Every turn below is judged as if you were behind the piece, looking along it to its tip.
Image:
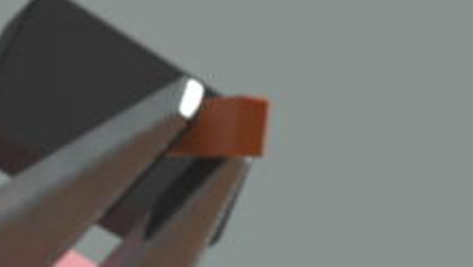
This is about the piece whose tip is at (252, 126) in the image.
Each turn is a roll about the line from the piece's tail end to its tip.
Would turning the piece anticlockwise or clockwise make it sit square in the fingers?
Anticlockwise
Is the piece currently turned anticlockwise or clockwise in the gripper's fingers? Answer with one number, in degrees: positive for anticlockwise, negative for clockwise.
-25
